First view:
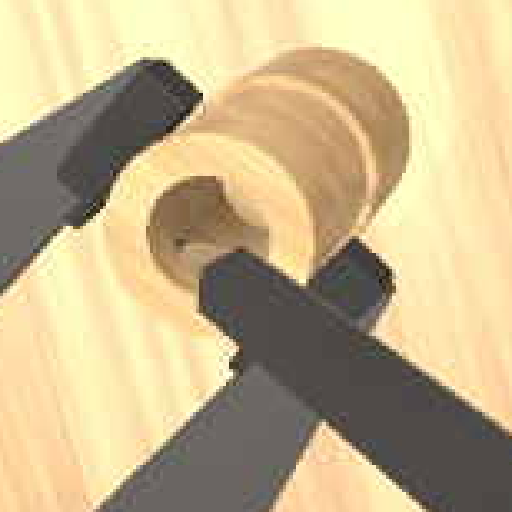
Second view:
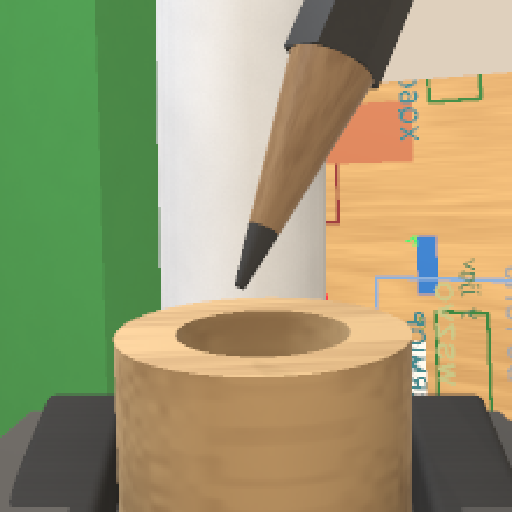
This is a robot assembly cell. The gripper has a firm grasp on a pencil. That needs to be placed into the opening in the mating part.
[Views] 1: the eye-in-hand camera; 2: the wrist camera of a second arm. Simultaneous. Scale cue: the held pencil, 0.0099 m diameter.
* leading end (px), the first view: (178, 243)
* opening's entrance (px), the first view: (208, 237)
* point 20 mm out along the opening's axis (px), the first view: (158, 282)
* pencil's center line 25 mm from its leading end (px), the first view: (243, 293)
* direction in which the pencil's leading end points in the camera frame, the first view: [-0.53, -0.20, 0.82]
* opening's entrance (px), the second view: (262, 331)
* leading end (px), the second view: (239, 287)
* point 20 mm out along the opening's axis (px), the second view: (259, 111)
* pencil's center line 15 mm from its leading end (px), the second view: (301, 139)
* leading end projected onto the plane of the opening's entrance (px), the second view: (240, 336)
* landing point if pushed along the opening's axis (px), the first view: (189, 233)
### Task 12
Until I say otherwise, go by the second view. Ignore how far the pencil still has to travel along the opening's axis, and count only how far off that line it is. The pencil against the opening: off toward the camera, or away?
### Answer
toward the camera
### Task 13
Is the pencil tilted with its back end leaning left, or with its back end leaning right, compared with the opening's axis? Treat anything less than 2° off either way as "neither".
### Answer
right
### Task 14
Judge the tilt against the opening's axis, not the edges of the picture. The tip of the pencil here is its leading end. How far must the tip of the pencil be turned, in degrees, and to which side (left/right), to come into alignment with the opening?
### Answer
23 degrees, right
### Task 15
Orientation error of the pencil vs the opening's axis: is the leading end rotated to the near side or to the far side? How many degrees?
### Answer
25° to the near side
